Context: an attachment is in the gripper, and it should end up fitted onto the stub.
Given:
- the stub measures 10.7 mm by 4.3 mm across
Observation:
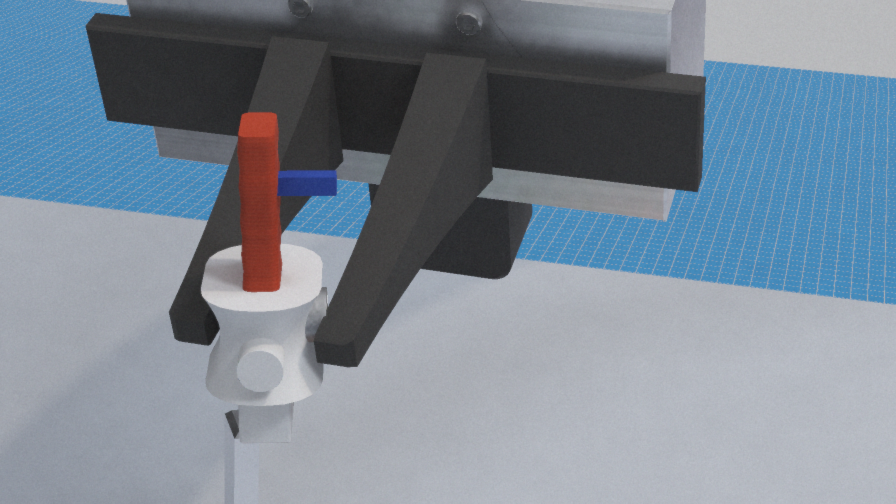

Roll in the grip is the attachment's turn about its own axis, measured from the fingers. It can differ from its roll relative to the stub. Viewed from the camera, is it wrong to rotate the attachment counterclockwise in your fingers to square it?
Yes
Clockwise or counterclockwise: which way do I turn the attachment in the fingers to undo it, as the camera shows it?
clockwise
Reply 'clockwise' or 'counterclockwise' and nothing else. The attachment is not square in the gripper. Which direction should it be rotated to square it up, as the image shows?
clockwise
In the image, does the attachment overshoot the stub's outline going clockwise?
Yes.
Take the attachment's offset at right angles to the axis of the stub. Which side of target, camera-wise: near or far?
Near.
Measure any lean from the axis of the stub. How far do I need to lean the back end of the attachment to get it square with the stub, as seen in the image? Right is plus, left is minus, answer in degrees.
2°
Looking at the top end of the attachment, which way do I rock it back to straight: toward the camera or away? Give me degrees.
Away from the camera, 4°
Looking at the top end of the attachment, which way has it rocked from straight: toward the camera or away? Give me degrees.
Toward the camera, 4°
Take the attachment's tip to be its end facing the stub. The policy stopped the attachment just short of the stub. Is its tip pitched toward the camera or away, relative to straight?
Its tip is pitched away from the camera.
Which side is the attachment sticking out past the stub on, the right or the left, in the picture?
right
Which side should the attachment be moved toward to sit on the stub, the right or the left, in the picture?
left
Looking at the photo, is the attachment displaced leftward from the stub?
No
